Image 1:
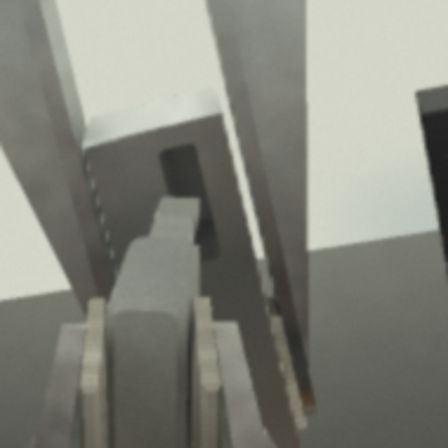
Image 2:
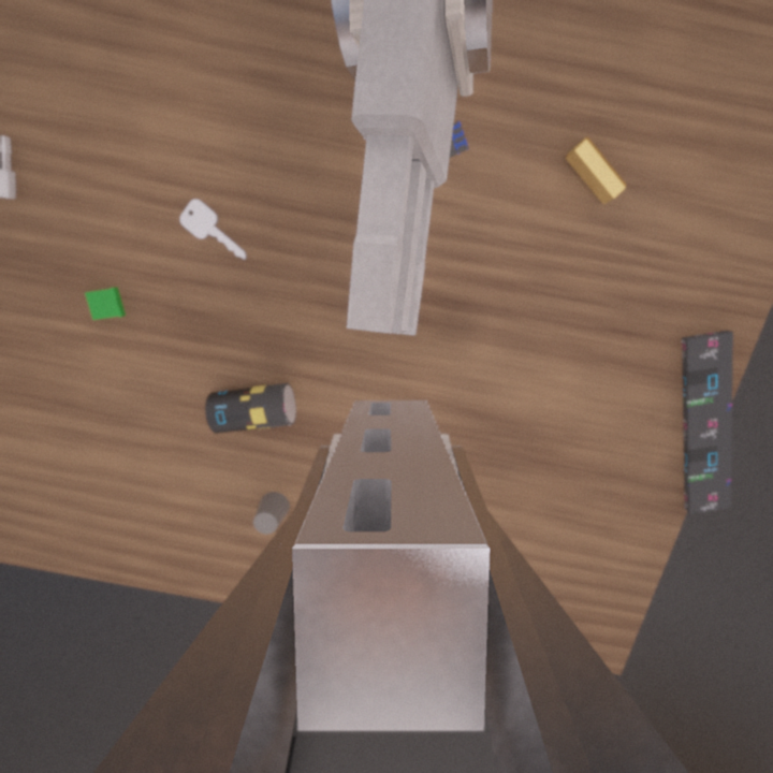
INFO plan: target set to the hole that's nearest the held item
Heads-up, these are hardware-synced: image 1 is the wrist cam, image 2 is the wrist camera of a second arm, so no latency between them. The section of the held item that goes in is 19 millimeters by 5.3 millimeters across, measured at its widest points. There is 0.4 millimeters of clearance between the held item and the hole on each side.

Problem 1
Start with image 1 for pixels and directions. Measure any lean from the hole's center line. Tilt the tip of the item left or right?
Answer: Left
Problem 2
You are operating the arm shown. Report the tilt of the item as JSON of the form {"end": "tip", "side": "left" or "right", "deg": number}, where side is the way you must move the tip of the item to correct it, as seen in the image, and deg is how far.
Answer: {"end": "tip", "side": "left", "deg": 6}
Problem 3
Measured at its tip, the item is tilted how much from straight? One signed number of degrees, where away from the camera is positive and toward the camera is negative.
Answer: -2°
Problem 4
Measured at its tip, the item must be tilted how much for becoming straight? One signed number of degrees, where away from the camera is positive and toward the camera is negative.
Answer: +2°
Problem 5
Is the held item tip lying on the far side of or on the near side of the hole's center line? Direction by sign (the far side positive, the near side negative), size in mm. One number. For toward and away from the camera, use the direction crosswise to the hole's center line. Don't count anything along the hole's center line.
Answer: 0.2
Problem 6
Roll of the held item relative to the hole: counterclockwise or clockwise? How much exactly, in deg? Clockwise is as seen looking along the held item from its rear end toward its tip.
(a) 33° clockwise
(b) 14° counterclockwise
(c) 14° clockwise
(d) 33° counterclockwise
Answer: c
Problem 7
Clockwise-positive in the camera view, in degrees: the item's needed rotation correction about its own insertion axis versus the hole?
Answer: -14°
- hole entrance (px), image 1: [190, 204]
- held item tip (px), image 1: [180, 256]
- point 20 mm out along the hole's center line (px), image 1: [194, 243]
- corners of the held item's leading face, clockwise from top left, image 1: [161, 197], [200, 198], [198, 313], [160, 311]
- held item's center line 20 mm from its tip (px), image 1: [165, 316]
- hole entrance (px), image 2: [369, 501]
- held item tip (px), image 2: [384, 332]
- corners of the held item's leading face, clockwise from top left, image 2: [345, 327], [382, 331], [415, 335], [388, 333]
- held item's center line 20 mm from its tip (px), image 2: [402, 180]
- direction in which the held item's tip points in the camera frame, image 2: [-0.12, 0.99, 0.12]
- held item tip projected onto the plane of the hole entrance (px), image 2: [385, 501]
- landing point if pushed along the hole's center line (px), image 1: [176, 207]
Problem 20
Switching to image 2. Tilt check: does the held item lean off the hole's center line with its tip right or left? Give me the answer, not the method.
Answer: left
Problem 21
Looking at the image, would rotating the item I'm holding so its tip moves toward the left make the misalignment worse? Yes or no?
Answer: Yes
